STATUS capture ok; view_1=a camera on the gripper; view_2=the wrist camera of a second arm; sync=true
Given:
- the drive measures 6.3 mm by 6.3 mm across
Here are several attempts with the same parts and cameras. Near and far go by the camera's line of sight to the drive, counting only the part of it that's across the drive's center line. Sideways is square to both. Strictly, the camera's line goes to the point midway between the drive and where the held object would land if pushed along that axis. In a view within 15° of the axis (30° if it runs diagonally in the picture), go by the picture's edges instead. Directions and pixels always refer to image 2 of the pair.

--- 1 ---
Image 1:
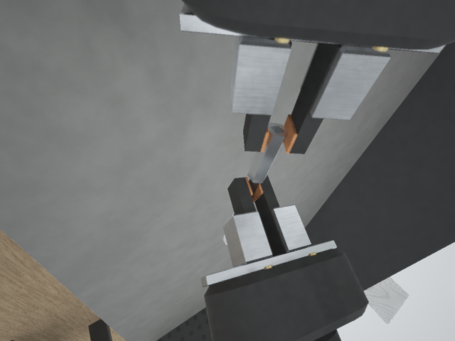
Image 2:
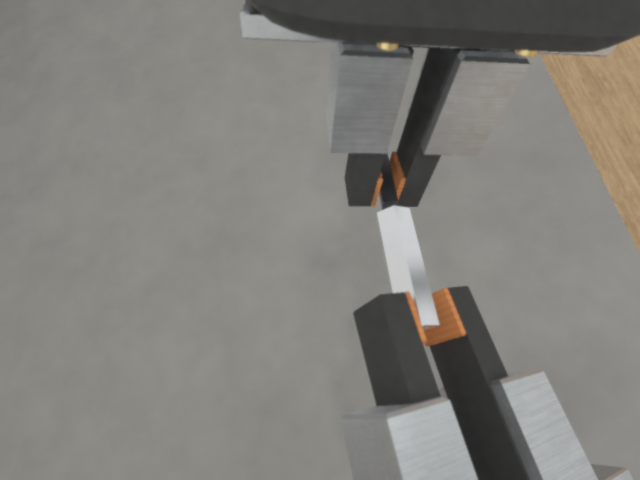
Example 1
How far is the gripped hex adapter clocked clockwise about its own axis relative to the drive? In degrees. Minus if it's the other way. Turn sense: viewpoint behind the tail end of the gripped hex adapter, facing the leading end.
0

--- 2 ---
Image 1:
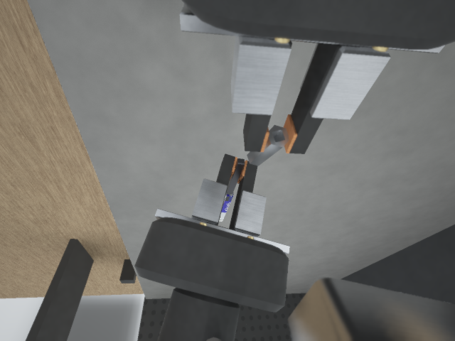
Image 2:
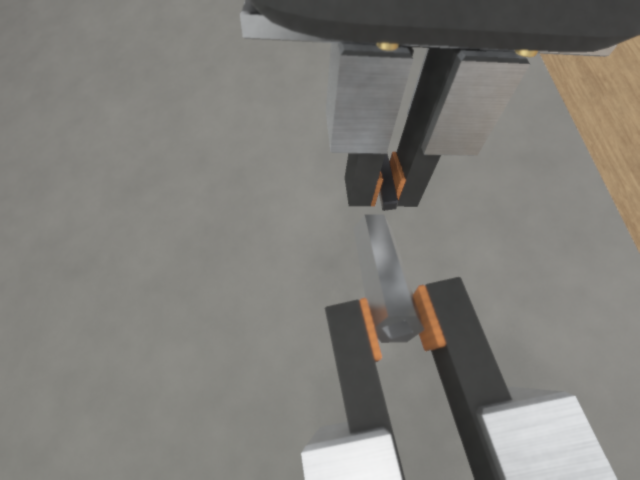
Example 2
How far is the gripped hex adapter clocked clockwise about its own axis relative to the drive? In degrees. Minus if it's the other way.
-21

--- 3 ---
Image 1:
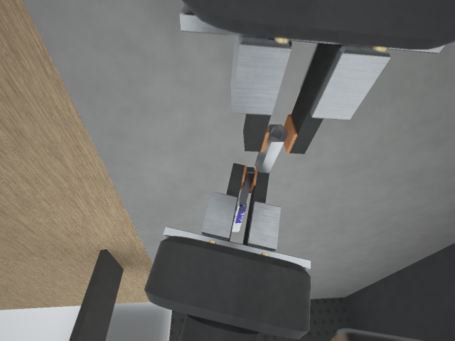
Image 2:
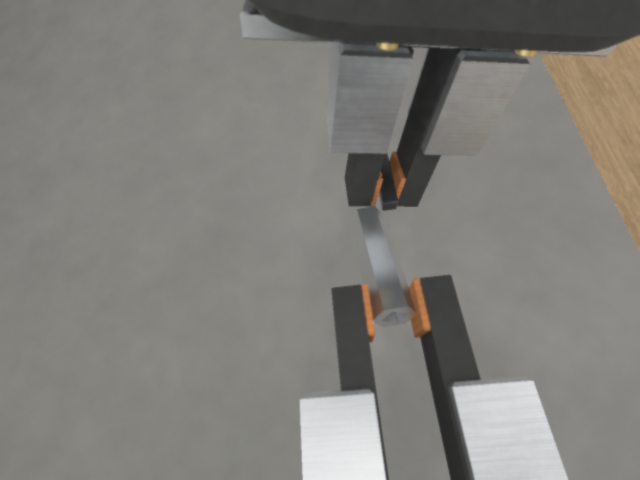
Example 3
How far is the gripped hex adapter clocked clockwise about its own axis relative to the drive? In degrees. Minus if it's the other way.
30

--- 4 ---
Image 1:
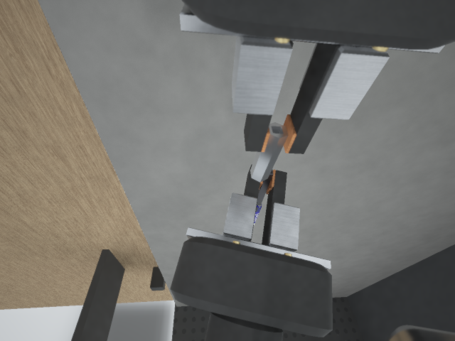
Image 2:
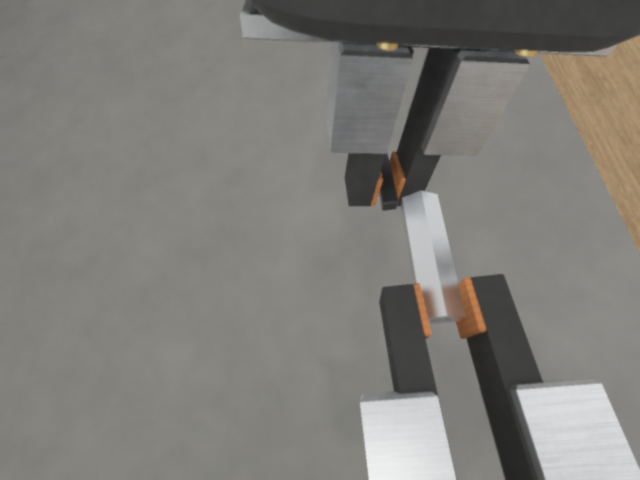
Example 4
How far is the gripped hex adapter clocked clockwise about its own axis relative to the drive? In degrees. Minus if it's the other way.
-2

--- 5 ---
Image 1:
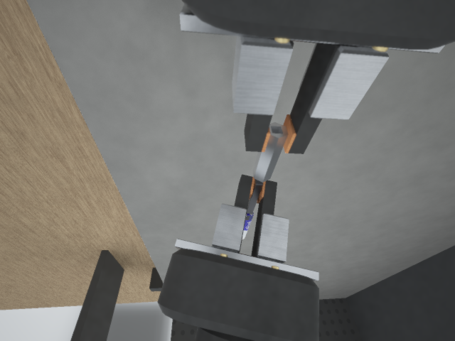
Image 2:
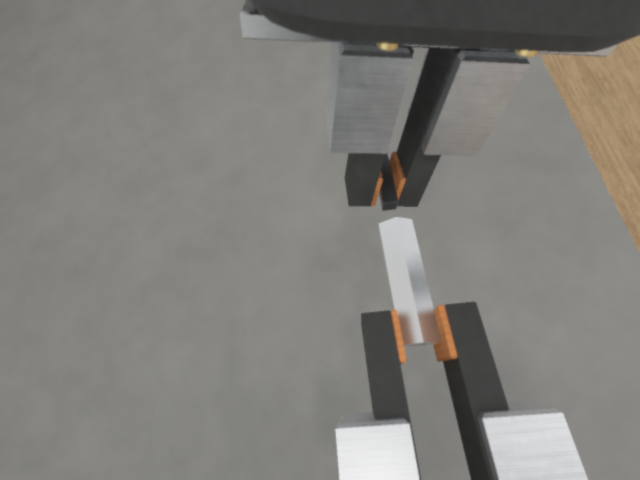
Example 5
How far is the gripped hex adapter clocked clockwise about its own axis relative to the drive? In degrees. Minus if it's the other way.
0

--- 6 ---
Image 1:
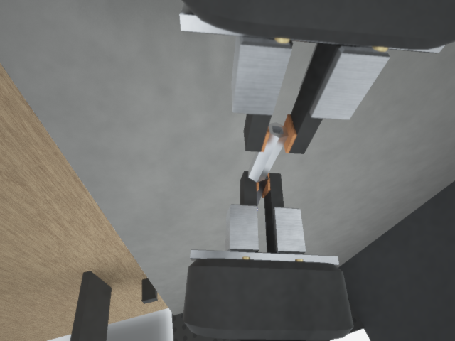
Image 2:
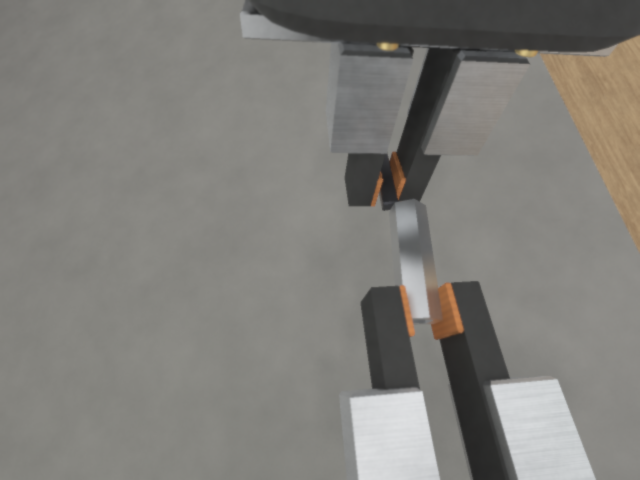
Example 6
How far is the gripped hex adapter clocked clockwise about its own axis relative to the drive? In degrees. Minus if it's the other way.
14
